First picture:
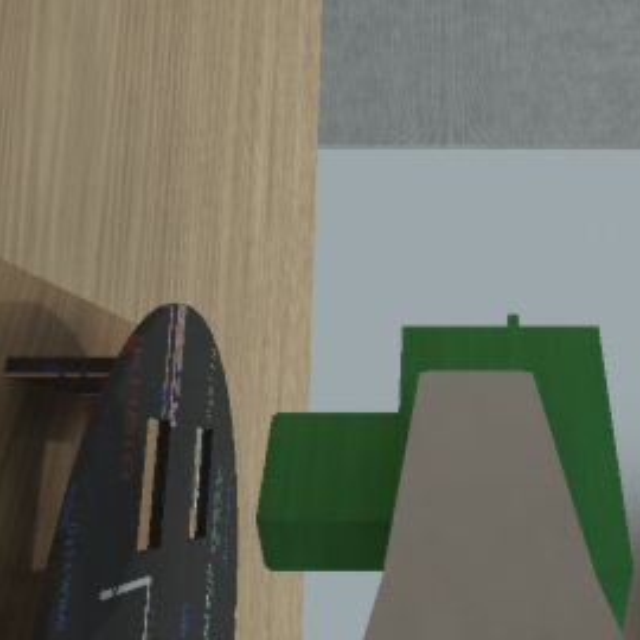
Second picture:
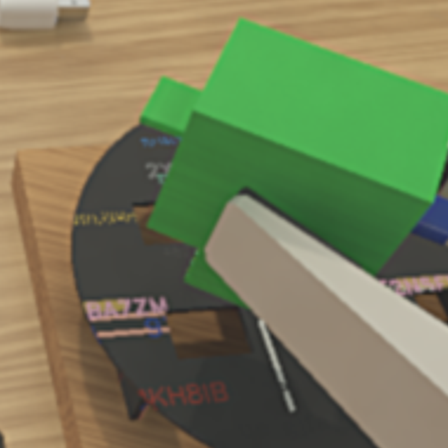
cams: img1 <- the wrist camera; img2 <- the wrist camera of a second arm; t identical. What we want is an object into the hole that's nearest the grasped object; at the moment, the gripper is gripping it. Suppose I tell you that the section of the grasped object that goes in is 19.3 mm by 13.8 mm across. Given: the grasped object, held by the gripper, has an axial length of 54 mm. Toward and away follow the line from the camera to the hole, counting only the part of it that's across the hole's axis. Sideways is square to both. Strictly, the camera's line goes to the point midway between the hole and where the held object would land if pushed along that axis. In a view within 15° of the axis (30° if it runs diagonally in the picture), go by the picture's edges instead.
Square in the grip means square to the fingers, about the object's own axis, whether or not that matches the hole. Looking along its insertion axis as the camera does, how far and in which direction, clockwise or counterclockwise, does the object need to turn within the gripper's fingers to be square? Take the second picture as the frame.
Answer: It needs to turn 18° clockwise in the fingers.

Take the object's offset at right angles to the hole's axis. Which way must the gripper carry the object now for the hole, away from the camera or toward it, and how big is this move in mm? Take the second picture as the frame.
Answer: Toward the camera, 3.6 mm.

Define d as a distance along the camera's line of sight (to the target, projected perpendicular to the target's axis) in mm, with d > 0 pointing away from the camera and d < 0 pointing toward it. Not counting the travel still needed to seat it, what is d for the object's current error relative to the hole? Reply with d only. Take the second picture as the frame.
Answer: 3.6

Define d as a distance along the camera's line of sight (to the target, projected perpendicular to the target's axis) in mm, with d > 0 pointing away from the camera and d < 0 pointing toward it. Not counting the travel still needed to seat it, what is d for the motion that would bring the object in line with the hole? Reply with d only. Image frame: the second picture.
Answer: -3.6

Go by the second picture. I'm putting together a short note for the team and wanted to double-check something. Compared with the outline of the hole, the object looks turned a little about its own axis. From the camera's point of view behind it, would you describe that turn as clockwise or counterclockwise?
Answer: Clockwise

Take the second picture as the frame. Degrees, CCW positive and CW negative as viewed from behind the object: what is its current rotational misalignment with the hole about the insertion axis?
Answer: -34°

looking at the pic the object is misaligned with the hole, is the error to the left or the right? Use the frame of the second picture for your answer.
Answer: to the left

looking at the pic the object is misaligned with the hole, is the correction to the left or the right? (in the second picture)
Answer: to the right
